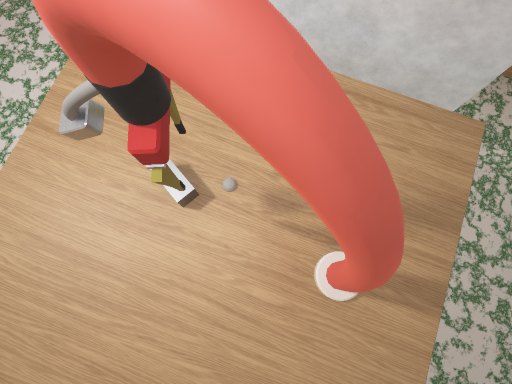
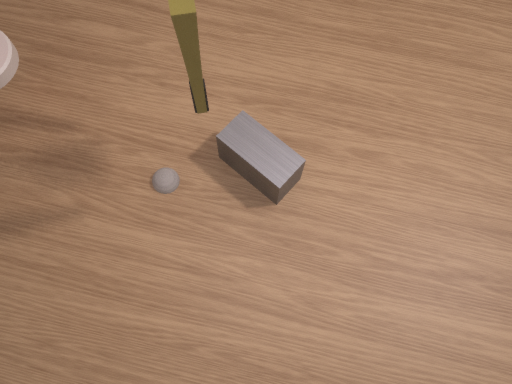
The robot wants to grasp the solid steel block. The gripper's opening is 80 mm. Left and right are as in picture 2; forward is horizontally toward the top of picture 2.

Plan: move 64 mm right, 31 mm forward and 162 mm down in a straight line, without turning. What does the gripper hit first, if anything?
The solid steel block
